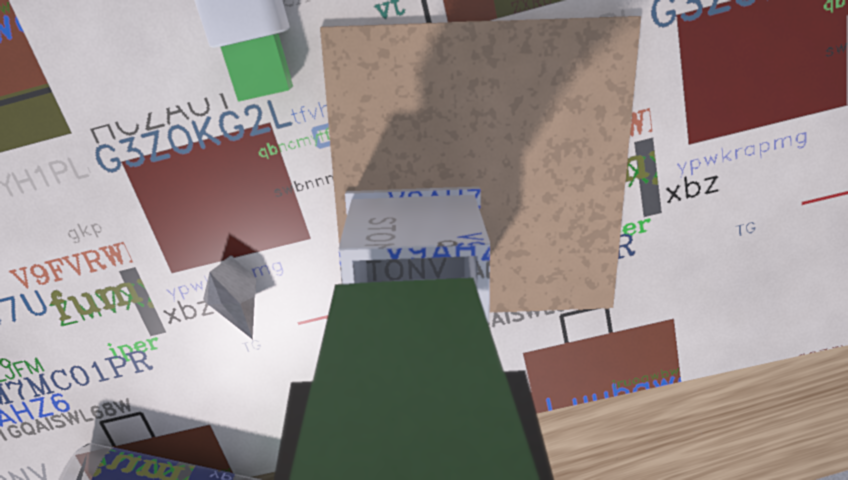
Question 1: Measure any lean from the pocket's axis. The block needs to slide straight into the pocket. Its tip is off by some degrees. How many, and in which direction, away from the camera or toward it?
3 degrees, away from the camera.

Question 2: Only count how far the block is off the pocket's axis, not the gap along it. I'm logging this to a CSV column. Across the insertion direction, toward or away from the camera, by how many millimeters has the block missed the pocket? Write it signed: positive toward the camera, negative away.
3.2

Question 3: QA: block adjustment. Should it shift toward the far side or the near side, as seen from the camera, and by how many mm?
Far side, 3.2 mm

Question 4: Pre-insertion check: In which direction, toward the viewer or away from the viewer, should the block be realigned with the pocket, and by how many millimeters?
Away from the viewer, 3.2 mm

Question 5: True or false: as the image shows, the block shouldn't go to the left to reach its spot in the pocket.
True

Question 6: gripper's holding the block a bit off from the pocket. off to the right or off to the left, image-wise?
to the left

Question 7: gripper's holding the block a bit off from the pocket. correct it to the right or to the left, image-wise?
to the right
